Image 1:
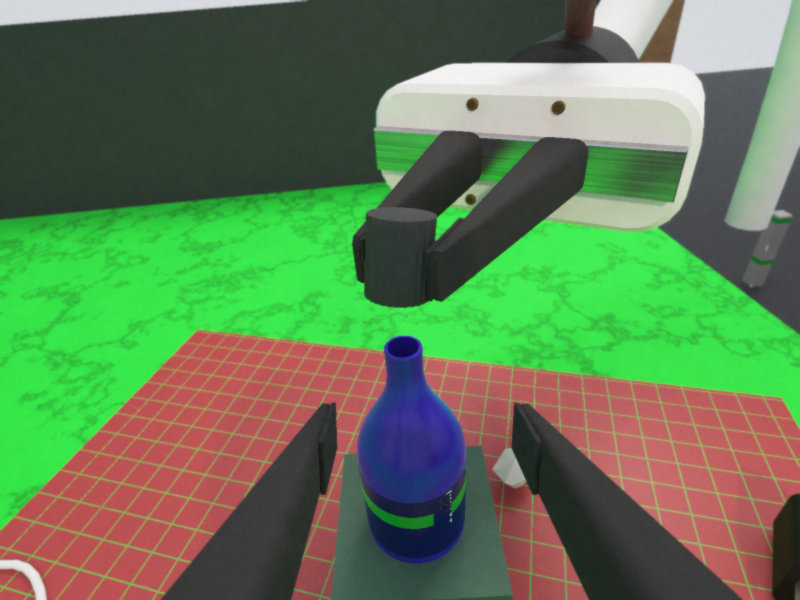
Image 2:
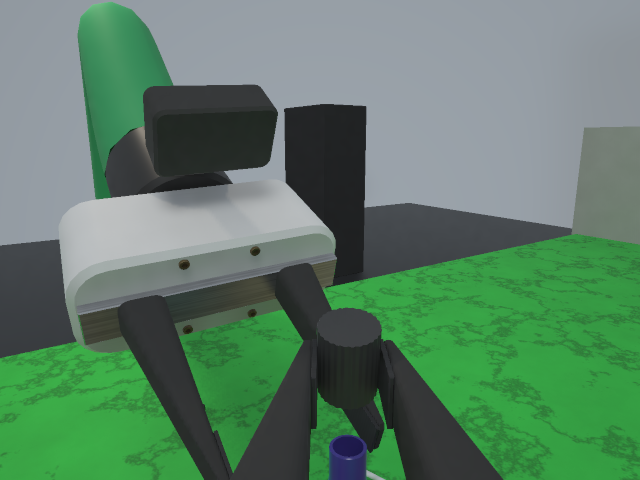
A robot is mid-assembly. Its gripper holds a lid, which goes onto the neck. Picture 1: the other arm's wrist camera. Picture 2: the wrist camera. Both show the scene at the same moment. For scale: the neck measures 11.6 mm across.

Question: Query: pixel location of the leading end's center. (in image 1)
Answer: [397, 295]
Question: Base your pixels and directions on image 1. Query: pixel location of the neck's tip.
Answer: [403, 346]
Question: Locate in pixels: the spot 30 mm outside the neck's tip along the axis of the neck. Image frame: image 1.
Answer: [396, 258]
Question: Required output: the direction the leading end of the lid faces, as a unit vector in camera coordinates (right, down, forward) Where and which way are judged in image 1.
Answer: [-0.05, 0.93, 0.37]
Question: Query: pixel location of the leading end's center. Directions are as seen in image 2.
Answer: [347, 386]
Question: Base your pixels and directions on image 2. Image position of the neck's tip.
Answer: [348, 446]
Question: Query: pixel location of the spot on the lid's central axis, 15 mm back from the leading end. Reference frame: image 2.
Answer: [348, 346]
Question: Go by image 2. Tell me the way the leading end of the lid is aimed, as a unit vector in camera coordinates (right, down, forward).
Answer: [0.00, 0.90, 0.44]
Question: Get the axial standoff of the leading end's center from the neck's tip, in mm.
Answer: 19
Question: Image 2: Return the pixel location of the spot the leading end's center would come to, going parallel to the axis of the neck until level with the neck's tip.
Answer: [346, 443]
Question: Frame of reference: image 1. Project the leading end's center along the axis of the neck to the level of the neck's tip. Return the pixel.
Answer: [401, 350]
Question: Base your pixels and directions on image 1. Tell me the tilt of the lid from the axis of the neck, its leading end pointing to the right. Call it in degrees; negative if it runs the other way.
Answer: -7
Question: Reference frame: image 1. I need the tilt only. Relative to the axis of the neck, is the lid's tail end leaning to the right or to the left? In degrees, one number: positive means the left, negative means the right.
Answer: -7
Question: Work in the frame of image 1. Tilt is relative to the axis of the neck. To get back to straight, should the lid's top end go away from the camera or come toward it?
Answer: Toward
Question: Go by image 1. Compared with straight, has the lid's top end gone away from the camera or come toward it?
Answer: Away
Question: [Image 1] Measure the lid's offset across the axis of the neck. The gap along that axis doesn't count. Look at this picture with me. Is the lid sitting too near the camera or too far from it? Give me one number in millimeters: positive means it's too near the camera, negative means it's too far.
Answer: +1 mm
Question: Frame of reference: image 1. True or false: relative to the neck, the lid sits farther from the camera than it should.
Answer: False
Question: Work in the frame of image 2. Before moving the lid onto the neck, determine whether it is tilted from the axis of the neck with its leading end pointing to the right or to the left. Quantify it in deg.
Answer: 1° left
